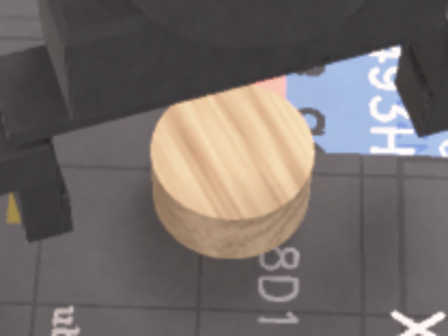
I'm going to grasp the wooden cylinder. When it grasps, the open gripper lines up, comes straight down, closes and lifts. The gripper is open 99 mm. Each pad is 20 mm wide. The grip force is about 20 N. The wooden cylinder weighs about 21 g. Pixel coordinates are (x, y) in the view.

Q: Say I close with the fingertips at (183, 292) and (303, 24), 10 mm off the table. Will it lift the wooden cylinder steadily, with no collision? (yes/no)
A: yes
